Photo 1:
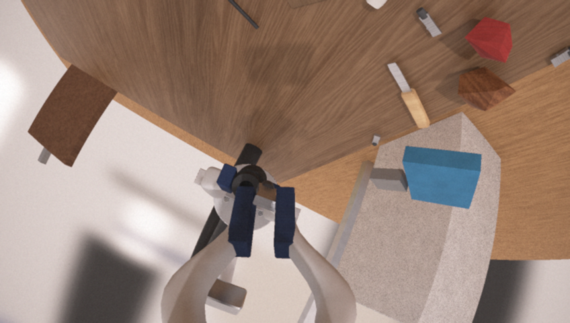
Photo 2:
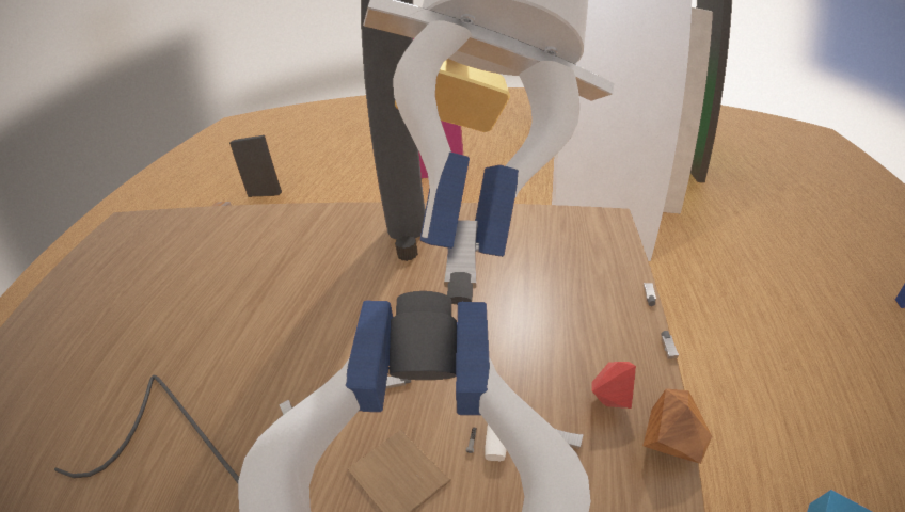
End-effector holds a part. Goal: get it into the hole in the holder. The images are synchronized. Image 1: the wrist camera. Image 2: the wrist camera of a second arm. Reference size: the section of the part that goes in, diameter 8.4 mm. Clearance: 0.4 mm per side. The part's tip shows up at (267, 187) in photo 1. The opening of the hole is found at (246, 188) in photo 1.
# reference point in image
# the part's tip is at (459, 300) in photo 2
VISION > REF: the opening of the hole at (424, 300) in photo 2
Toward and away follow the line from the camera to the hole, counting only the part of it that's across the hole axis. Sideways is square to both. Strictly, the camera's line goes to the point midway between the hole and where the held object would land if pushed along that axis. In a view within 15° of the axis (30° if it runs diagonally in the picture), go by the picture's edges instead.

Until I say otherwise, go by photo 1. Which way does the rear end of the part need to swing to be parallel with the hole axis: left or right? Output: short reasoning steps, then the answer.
Tip at (267, 187)
20 mm back along its center line: (265, 197)
If it were straight, that would be at (263, 197)
The difference has a component of 2.2 px right
At about 2.0 px/mm, that's 2.2 / 2.0 = 1.1 mm
Its rear end leans asin(1.1 / 20) = 3° that way, so its tip points left
Answer: left

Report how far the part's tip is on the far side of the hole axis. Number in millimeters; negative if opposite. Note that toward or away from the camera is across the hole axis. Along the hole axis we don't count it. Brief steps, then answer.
Photo 1: tip at (267, 187), hole at (246, 188)
Photo 2: tip at (459, 300), hole at (424, 300)
Let g be the gap along the axis, d the offset away from photo 1's camera, and s the offset to the right in photo 1
s ≈ 10.5 mm
In photo 1 it looks -7.3 mm out along the axis: 0.31 g + 0.94 d - 0.11 s = -7.3
In photo 2 it looks 0.0 mm out along the axis: 0.94 g + 0.32 d + 0.07 s = 0.0
Solving: g = 1.6 mm, d = -7.1 mm
Answer: -7.1

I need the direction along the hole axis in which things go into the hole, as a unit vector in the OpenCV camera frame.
[0.01, -0.15, 0.99]

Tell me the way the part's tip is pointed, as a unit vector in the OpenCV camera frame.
[-0.05, -0.16, 0.99]

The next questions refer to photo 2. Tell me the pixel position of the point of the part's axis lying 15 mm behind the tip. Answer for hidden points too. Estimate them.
(461, 260)

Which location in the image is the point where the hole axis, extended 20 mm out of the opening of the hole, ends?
(425, 244)

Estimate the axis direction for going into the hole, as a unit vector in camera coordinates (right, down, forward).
[0.02, 0.90, -0.43]

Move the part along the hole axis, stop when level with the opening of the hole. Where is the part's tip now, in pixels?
(459, 305)

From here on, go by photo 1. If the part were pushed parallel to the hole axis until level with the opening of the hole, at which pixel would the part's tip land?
(267, 186)

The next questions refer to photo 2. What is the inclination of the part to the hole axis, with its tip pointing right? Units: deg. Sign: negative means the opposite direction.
-3

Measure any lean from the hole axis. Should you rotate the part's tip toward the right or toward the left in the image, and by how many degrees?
Toward the right, 3°

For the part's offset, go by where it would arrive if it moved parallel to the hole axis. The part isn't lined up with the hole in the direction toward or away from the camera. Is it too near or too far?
Too far
